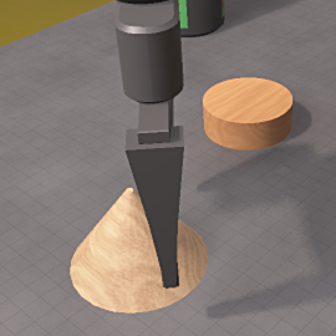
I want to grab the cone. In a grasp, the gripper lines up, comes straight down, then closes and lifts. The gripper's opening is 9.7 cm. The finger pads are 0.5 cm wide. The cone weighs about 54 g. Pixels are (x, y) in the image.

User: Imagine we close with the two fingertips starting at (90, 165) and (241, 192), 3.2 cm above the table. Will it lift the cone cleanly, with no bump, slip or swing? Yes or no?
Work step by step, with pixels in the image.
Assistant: Way in: clear.
Between the pads: nothing. They close 2.0 cm to the side of it.
Answer: No
